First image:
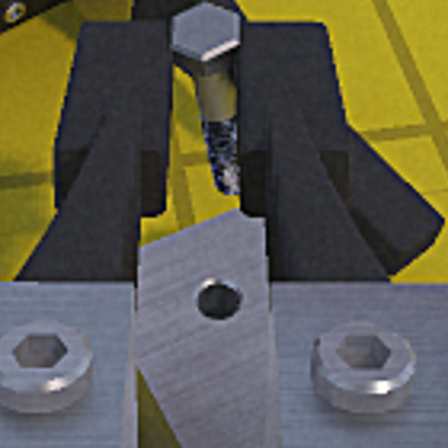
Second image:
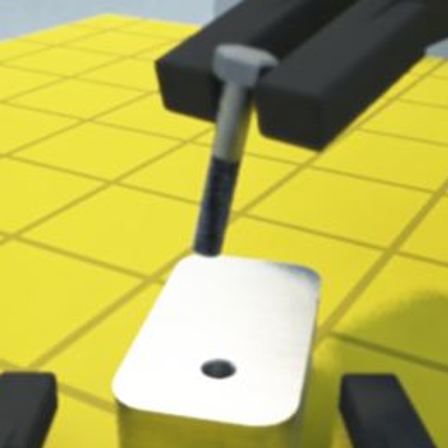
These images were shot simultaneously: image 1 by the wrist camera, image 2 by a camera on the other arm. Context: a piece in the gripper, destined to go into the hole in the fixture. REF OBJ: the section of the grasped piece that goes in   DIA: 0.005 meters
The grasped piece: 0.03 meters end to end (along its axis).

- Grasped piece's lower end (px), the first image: (232, 180)
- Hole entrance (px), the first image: (218, 298)
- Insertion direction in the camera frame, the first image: [-0.01, 0.79, 0.62]
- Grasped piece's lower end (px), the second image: (205, 251)
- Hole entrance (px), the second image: (218, 368)
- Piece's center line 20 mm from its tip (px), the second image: (232, 127)
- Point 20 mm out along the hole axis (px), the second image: (220, 266)
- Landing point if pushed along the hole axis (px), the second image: (205, 369)
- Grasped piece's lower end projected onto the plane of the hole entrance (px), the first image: (229, 288)
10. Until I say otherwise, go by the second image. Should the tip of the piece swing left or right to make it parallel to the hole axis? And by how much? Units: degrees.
11° right
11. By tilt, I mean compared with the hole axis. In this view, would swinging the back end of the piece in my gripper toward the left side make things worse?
No
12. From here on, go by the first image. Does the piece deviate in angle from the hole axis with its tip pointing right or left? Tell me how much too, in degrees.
7° right
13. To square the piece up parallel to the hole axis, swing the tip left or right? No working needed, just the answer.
Left
